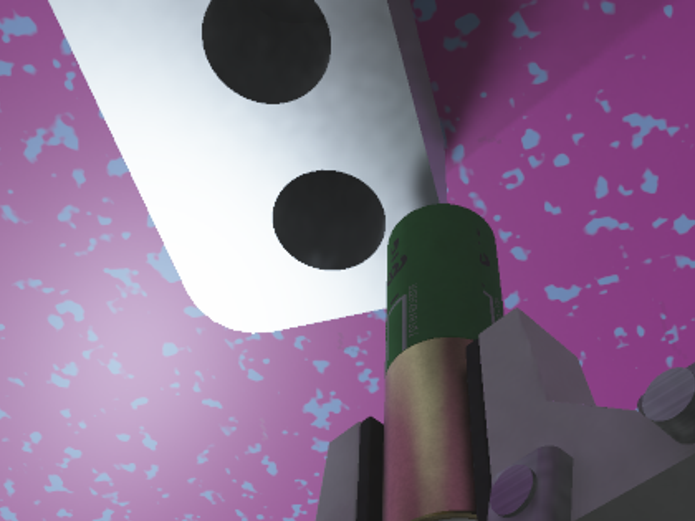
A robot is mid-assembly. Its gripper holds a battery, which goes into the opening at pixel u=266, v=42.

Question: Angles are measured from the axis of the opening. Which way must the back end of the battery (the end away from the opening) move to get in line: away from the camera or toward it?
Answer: Toward it
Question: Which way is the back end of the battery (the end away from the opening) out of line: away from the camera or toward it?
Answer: Away from the camera
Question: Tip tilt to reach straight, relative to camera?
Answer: 5° away from the camera.
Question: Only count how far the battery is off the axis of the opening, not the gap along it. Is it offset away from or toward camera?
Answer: Away
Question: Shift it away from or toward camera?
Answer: Toward
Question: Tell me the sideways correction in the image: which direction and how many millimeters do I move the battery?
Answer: Left, 24.6 mm
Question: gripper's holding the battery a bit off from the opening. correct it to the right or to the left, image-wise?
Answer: to the left
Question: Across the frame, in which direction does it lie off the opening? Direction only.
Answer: right
